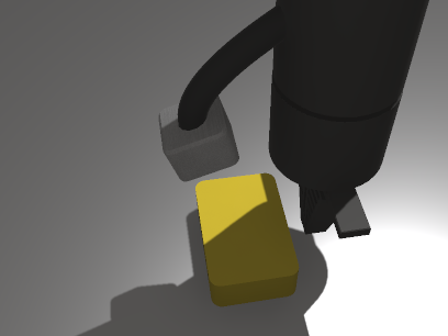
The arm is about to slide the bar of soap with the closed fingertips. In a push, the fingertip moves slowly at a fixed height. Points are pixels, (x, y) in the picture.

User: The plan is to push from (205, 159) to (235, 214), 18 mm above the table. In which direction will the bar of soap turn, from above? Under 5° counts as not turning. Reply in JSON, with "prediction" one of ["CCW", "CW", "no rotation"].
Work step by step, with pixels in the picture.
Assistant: In the picture, it goes mostly down.
The center of mass is at (244, 236). Projected to the push's height, it's at (244, 231).
The push's line passes through the center of mass.
Pushing down, through the center of mass, slides it with almost no turn.
Answer: {"prediction": "no rotation"}
